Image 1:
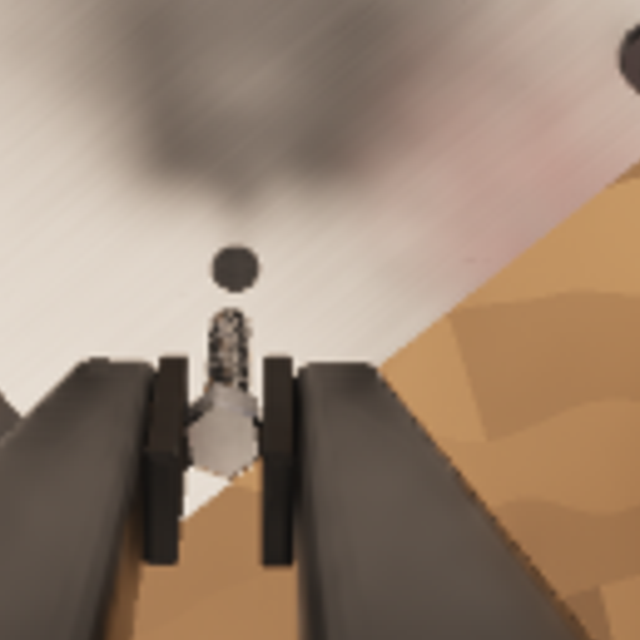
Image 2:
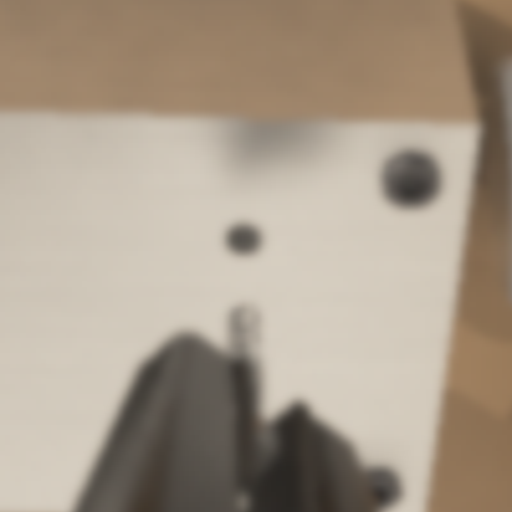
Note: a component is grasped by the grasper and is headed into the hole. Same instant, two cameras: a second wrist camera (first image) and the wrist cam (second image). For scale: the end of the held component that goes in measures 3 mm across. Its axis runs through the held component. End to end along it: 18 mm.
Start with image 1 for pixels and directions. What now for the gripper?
It's lined up and straight, so slide it straight in.
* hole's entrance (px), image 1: (235, 268)
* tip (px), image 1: (231, 326)
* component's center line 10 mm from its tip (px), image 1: (227, 385)
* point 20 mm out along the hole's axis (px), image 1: (227, 375)
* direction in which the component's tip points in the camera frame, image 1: [0.03, -0.15, 0.99]
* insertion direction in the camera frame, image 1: [0.03, -0.15, 0.99]
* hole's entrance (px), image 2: (244, 239)
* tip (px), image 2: (244, 315)
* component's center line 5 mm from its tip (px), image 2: (244, 351)
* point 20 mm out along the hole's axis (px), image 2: (245, 377)
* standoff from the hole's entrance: 11.5 mm
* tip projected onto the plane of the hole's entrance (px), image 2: (244, 239)
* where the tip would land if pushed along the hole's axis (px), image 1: (235, 268)
